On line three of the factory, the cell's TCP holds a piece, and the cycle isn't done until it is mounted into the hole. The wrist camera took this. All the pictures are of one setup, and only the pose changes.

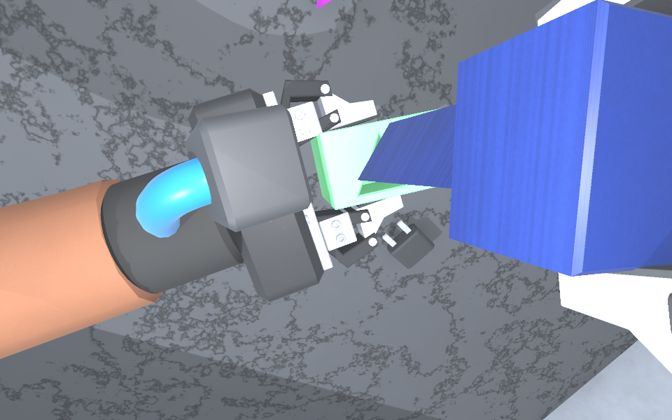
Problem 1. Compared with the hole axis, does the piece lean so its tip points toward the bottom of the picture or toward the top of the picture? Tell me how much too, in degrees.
Down, 2.8°

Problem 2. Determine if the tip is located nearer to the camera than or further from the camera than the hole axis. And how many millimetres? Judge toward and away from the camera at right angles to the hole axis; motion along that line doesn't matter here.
Nearer, 2.4 mm
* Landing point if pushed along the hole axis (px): (383, 161)
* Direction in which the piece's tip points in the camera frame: [-0.30, -0.11, 0.95]

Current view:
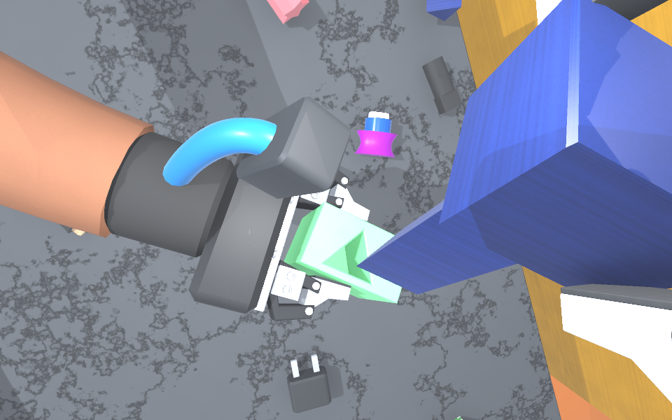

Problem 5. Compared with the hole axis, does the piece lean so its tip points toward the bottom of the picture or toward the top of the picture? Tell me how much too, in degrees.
Down, 11.1°

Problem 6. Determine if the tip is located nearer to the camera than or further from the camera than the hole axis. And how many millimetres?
Nearer, 0.7 mm
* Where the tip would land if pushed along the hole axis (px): (353, 266)
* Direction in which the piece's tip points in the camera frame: [-0.29, 0.37, 0.88]

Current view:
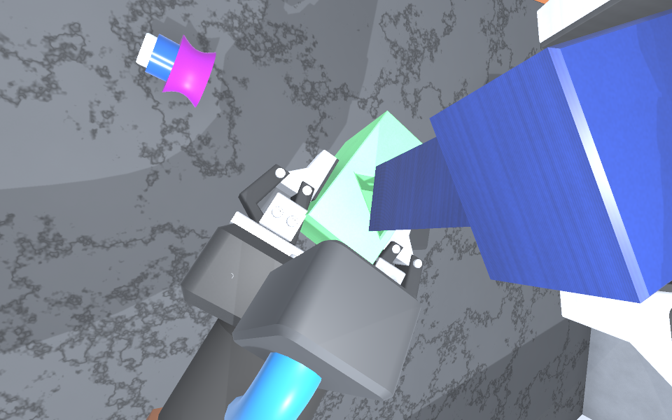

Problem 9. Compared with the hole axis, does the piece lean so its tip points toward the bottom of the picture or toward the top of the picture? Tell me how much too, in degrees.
Down, 0.8°

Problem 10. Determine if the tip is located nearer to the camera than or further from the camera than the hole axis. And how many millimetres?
Further, 1.8 mm
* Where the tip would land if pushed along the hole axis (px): (389, 201)
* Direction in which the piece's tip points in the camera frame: [-0.30, 0.08, 0.95]
